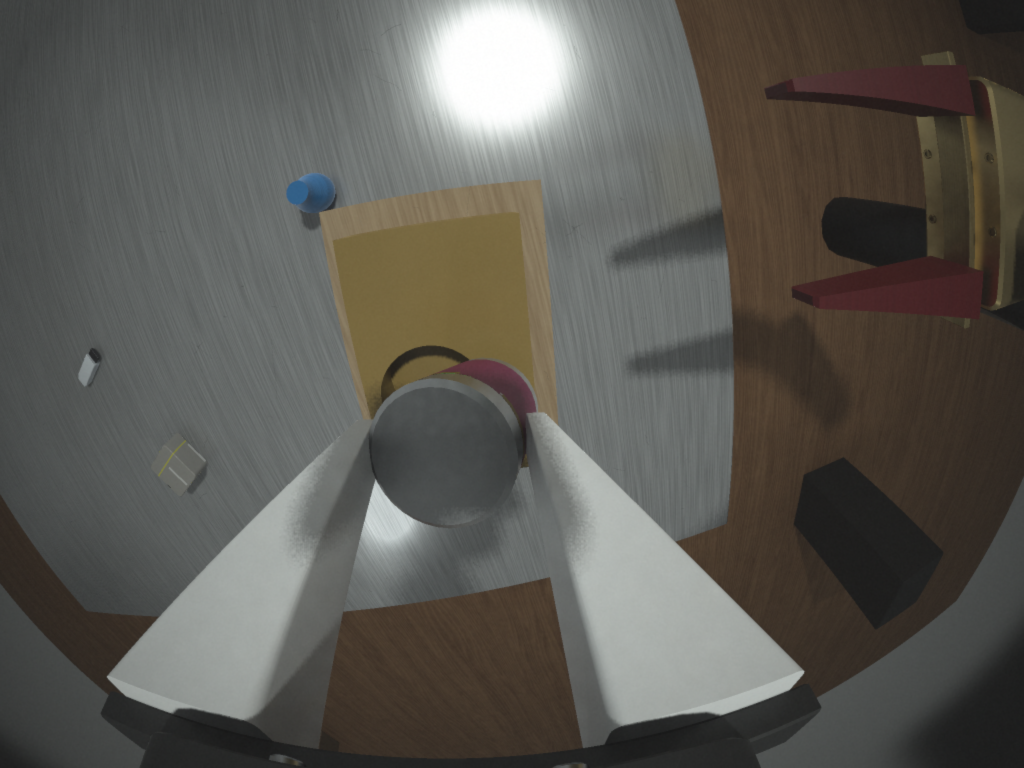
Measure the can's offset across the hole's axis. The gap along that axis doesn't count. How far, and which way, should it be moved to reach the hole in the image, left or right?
23.9 mm left
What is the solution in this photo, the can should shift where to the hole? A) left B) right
A
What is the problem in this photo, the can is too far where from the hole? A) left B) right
B
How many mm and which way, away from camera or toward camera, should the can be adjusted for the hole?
2.9 mm away from the camera.
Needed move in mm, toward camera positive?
-2.9 mm
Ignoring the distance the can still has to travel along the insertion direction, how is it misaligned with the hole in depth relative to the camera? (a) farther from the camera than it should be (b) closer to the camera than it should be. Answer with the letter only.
b
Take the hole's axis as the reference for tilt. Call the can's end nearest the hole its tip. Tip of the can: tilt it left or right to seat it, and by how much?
Left by 14°
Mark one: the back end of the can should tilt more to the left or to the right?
right
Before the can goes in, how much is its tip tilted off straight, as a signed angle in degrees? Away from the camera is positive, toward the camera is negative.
+14°
